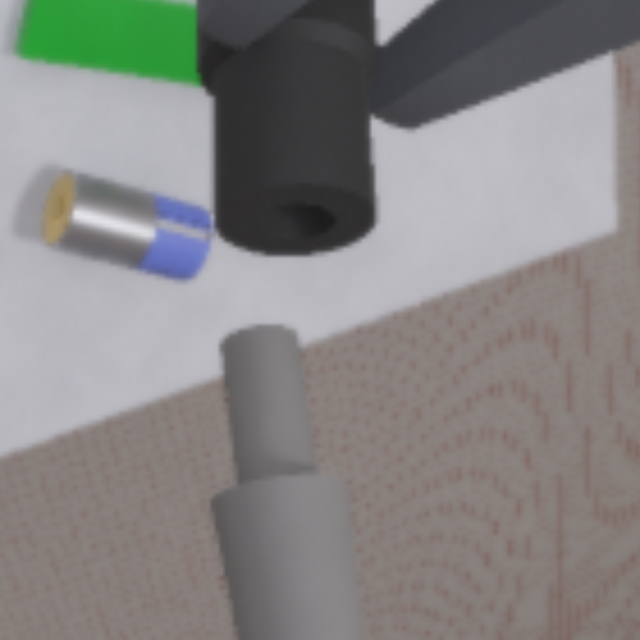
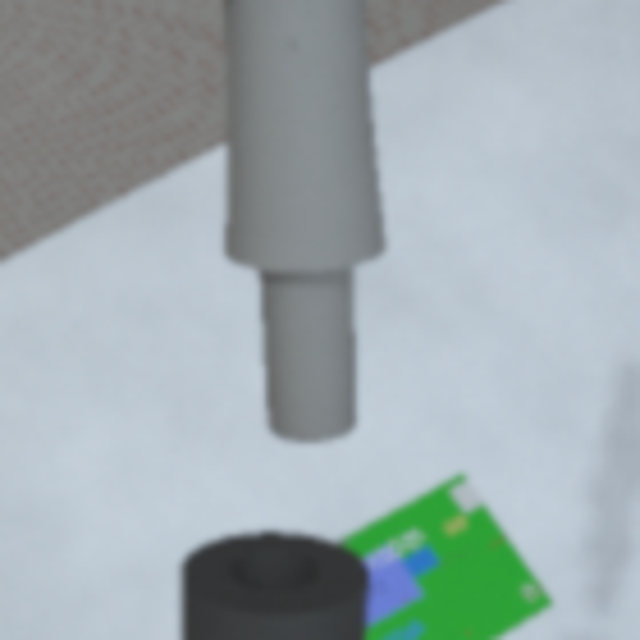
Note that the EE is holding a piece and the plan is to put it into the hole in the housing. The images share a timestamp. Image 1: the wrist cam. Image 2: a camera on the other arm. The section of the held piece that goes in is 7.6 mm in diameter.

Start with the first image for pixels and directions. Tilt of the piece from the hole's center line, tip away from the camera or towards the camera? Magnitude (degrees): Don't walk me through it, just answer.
0 degrees
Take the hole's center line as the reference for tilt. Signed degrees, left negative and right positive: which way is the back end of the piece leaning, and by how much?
+5°
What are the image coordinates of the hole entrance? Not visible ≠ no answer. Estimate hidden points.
(295, 222)
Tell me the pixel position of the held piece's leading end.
(258, 339)
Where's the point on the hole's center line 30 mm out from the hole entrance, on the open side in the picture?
(310, 520)
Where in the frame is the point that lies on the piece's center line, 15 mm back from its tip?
(279, 491)
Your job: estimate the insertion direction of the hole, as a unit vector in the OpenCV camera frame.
[-0.05, -0.93, 0.37]
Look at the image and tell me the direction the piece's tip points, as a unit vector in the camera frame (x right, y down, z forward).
[-0.14, -0.92, 0.37]
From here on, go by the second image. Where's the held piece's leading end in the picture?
(312, 425)
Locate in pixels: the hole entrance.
(274, 570)
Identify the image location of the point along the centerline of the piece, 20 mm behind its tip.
(302, 191)
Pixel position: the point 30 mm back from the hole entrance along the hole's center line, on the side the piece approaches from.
(282, 220)
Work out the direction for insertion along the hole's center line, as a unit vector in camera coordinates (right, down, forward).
[-0.02, 0.97, 0.26]
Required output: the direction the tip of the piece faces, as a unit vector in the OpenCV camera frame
[0.05, 0.95, 0.32]
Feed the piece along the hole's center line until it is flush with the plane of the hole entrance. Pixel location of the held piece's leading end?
(308, 556)
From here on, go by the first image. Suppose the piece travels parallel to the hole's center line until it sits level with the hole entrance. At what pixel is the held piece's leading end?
(255, 224)
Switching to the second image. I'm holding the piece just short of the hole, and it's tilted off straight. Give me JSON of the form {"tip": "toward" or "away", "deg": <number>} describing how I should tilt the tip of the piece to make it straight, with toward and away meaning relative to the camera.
{"tip": "toward", "deg": 4}
